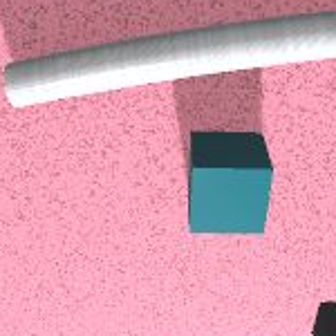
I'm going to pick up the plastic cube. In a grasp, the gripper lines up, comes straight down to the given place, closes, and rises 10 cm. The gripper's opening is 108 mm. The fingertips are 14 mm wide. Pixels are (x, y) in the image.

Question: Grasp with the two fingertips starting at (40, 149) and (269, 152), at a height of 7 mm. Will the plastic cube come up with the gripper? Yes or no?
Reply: Yes
